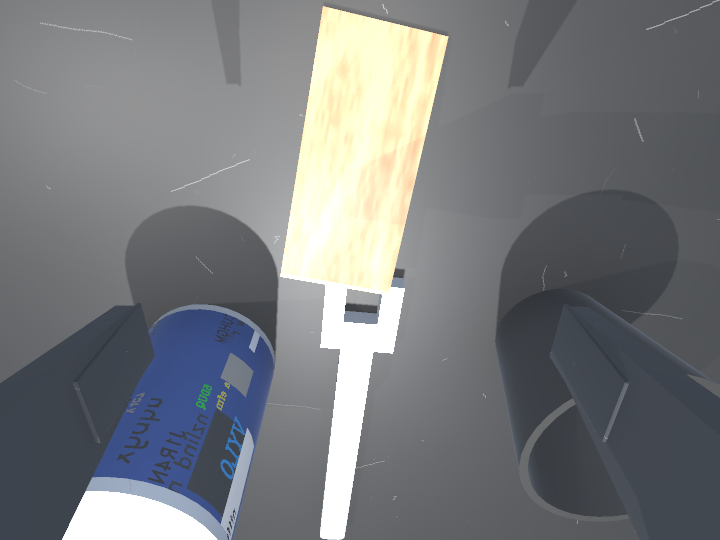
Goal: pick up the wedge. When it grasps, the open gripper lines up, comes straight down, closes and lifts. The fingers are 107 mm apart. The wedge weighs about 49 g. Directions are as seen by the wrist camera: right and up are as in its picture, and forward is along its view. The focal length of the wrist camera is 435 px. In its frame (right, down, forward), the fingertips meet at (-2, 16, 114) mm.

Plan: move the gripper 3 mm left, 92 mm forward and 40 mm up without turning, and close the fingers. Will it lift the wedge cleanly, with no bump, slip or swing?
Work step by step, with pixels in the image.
Open fingertips: (237, 218) and (463, 219)
Their height above the table: 7 mm
Way in: clear.
The fingers overlap it by 16 mm from their tips.
Width at the pads: 54 mm
Once gripped, the pads press on it about 10° from head-on.
Weight: about 49 g
Center of mass: (352, 192), 14 mm horizontally from the middle of where it's gripped
The pads can hold that.
Answer: Yes

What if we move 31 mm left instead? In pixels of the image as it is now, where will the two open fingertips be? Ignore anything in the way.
(29, 330) and (438, 330)

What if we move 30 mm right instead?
(264, 330) and (670, 330)

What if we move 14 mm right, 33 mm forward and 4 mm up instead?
(238, 304) and (554, 304)
